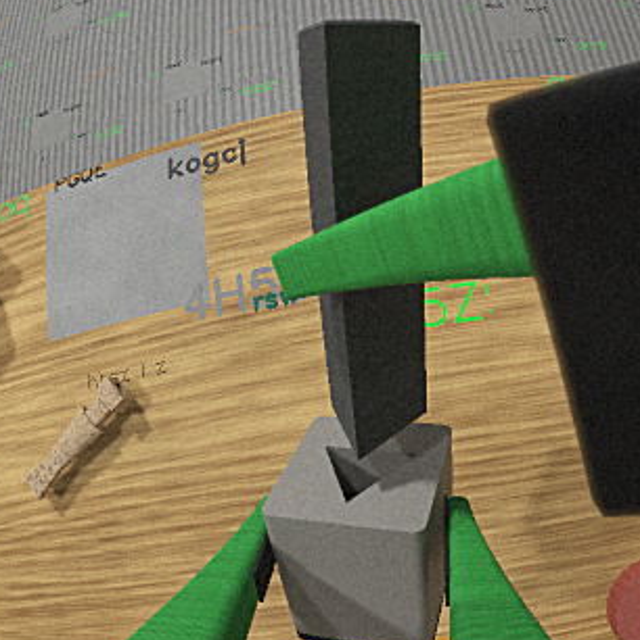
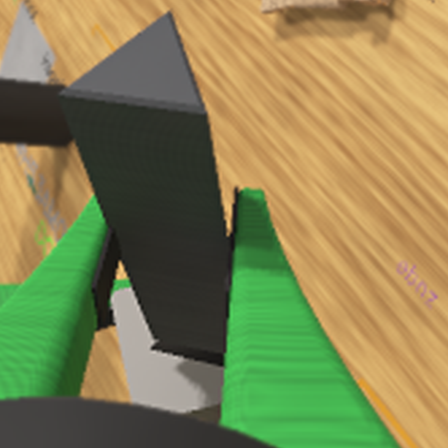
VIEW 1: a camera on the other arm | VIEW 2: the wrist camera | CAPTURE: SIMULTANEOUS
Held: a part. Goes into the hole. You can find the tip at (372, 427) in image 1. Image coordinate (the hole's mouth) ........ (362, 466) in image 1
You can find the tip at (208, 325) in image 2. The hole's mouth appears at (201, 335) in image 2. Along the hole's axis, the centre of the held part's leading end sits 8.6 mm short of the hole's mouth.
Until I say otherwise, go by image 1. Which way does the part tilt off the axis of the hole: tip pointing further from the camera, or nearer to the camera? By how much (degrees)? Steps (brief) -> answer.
If it were straight, the part would be seen about 57° from end-on
It's seen about 55° from end-on
Its back end leans 57 - 55 = 2° nearer to the camera, so its tip points further from the camera
=> further, 2°

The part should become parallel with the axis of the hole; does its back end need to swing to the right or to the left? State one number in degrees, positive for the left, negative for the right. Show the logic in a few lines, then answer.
Tip at (372, 427)
50 mm back along its center line: (354, 174)
If it were straight, that would be at (352, 173)
The difference has a component of 2.1 px to the right
At about 6.2 px/mm, that's 2.1 / 6.2 = 0.3 mm
Its back end leans asin(0.3 / 50) = 0° that way
=> 0
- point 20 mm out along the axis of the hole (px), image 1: (353, 381)
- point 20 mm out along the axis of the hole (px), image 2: (191, 290)
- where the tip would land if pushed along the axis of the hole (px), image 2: (212, 343)
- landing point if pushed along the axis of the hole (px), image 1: (375, 462)

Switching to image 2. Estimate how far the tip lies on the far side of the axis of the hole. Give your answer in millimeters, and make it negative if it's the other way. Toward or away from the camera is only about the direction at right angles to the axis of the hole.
-2.3

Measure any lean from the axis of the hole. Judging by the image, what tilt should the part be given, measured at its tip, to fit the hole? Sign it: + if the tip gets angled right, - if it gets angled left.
-2°

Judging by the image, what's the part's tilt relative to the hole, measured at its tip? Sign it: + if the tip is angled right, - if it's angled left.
2°
